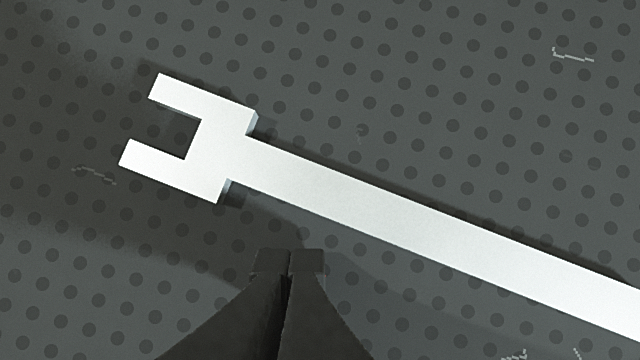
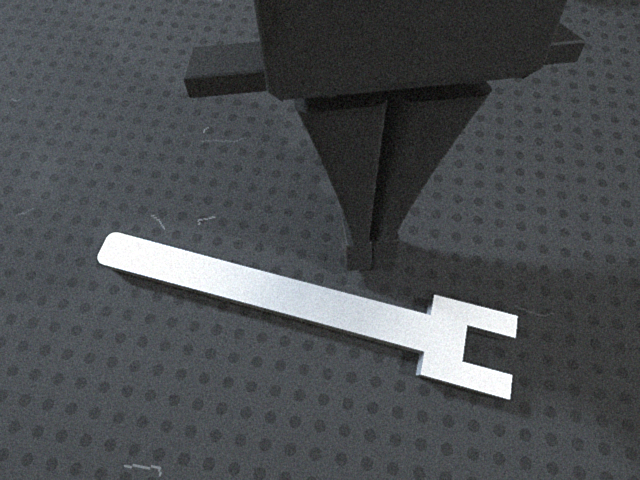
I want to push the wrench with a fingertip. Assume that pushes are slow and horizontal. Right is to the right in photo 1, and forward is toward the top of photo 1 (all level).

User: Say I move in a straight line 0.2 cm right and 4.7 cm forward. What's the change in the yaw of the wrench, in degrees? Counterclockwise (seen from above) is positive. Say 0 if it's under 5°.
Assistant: -19

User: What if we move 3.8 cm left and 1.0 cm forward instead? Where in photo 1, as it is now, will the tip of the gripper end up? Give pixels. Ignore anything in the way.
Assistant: (173, 244)

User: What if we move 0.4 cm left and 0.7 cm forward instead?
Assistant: (280, 253)
